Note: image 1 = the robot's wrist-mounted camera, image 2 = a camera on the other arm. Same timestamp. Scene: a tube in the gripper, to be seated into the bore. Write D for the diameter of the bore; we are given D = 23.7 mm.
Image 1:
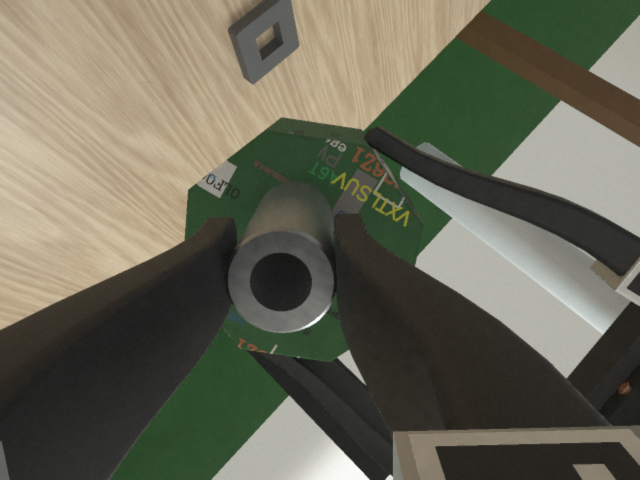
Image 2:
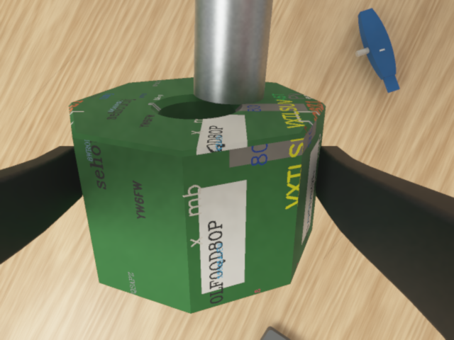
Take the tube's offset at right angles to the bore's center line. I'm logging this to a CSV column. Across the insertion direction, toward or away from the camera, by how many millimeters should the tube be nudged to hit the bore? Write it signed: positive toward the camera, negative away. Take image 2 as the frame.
10
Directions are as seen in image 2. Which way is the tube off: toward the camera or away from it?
Away from the camera, 10 mm.
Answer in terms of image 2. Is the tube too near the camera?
No
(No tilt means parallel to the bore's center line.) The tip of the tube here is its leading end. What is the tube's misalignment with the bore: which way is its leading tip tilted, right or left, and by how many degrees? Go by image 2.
Left, 3 degrees
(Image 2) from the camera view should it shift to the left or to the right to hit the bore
to the left
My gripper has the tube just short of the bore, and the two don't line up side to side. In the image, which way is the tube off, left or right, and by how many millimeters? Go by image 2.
Right, 10 mm
